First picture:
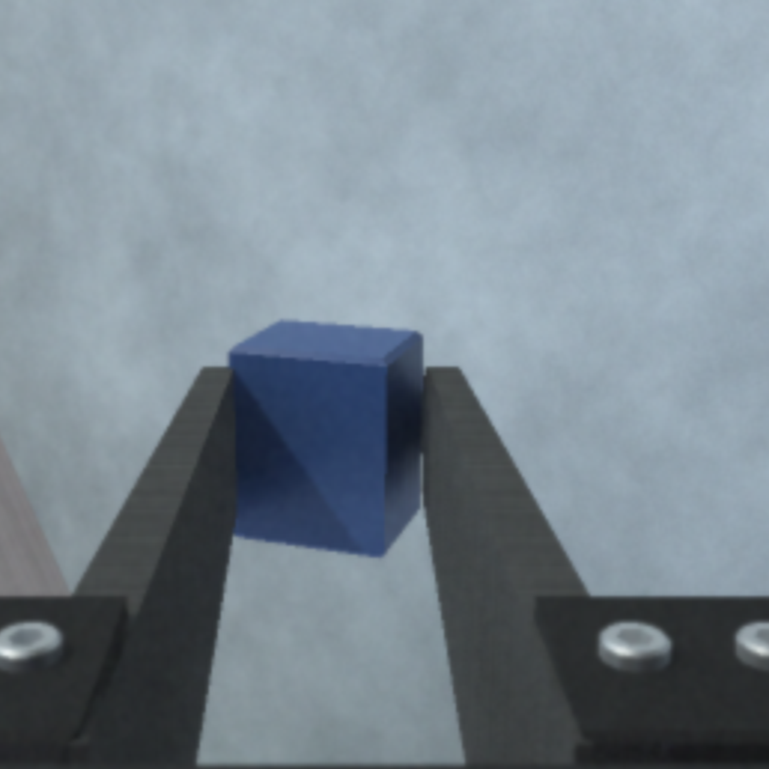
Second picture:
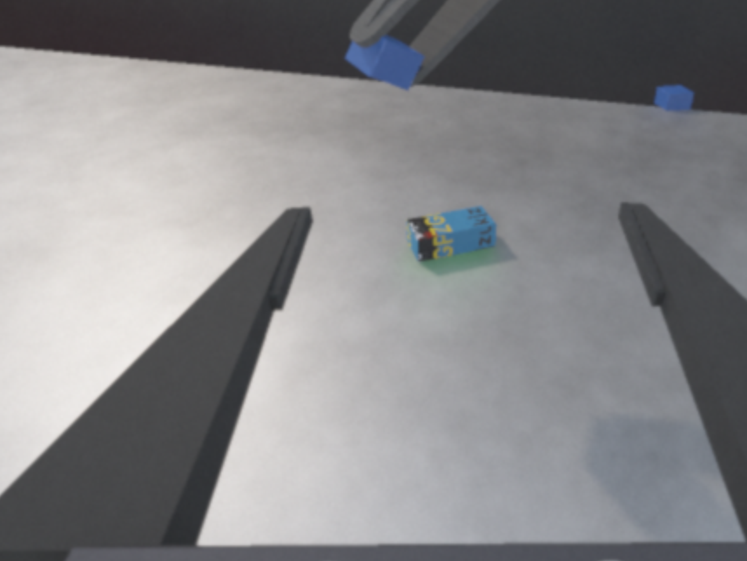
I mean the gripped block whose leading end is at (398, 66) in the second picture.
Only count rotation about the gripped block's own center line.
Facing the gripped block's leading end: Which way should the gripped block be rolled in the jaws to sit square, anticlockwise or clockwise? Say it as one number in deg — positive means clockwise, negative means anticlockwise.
19.6
